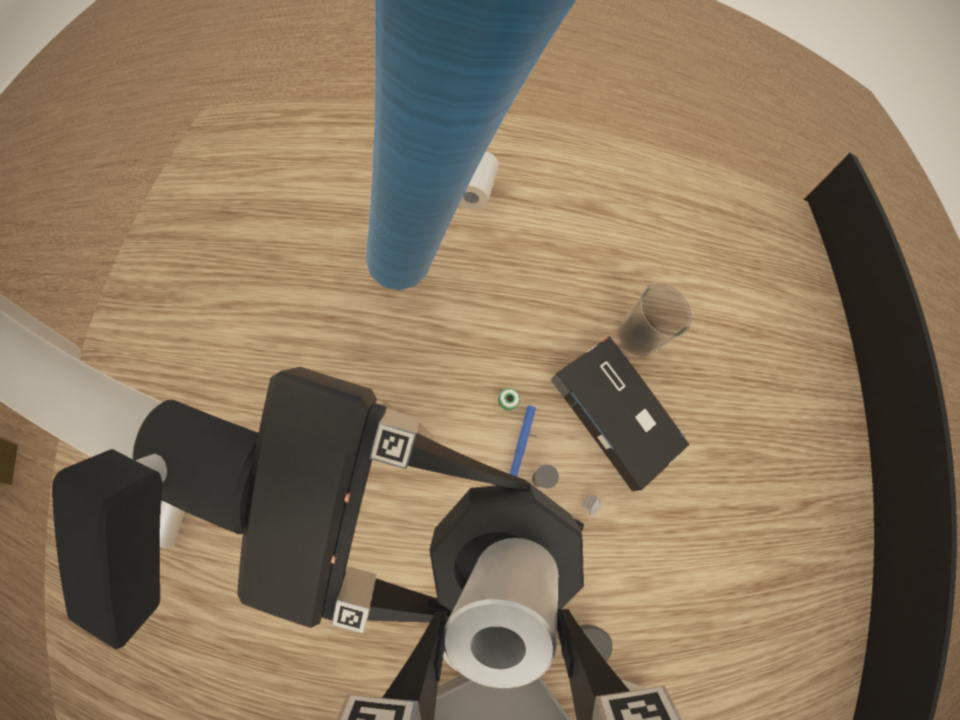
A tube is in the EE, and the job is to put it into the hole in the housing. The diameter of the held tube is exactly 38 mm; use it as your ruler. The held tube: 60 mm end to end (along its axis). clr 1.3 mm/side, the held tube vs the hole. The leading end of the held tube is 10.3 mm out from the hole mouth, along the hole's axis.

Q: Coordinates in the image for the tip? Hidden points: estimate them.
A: (516, 575)

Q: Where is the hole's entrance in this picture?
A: (496, 569)

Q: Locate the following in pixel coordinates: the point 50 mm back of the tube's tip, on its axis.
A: (502, 633)

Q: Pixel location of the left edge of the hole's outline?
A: (454, 574)

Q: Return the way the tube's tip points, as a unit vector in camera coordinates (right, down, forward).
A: [0.16, 0.05, 0.99]

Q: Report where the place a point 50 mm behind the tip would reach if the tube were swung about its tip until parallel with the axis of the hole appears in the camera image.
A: (527, 641)

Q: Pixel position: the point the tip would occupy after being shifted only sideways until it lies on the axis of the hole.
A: (497, 580)

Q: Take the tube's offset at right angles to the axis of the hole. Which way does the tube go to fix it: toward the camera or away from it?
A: Away from the camera, 1.2 mm.

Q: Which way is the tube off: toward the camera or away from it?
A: Toward the camera, 1.2 mm.

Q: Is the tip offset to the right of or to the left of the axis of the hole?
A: right

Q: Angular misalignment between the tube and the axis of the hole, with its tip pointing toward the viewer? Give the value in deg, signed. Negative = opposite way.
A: -6

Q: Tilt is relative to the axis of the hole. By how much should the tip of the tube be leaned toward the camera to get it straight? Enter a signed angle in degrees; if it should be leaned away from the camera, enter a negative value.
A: 6°

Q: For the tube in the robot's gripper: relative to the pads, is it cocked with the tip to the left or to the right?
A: right
